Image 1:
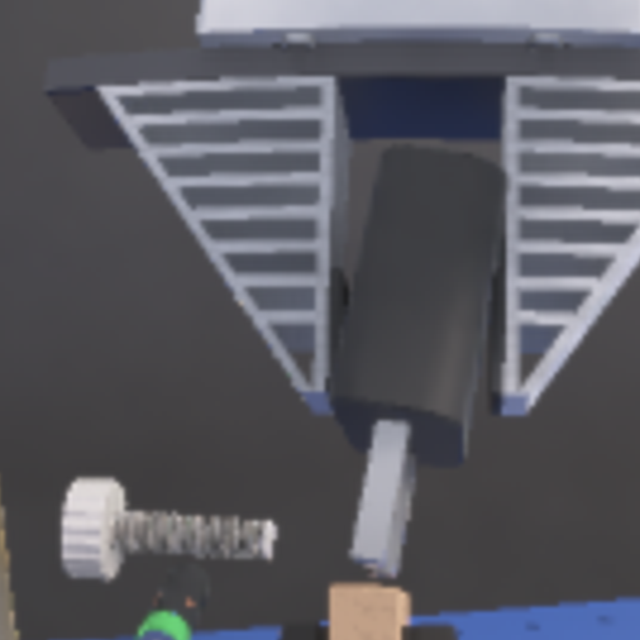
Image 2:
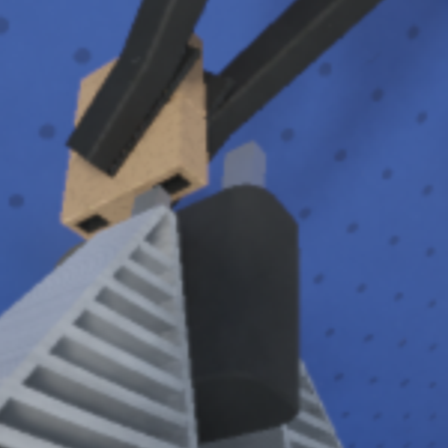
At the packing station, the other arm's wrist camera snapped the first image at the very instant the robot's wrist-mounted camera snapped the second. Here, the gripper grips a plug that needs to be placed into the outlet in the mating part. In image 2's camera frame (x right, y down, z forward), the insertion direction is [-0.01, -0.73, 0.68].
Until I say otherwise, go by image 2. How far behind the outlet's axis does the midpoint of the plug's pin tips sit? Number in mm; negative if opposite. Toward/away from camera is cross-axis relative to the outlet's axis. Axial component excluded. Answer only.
-12.9

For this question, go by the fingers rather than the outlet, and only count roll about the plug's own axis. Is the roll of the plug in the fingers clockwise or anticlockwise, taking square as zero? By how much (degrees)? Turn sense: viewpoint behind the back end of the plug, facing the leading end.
0°

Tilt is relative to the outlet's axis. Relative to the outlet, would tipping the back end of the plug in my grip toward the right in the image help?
Yes

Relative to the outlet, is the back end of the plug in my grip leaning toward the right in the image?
No

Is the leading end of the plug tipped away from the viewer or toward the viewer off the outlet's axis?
away

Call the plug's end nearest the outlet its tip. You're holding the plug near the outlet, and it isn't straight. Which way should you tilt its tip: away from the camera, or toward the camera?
toward
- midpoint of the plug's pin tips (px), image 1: (375, 570)
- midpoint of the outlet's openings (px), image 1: (373, 589)
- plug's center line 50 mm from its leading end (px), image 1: (442, 220)
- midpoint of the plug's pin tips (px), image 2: (197, 174)
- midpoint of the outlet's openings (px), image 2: (130, 205)
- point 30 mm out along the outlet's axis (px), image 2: (124, 334)
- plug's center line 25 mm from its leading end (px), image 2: (184, 276)
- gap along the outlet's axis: 2.0 mm
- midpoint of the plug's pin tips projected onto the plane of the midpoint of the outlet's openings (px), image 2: (197, 166)
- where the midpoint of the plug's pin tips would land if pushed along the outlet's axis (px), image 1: (374, 585)

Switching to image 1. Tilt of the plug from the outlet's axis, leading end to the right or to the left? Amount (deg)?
left, 9°
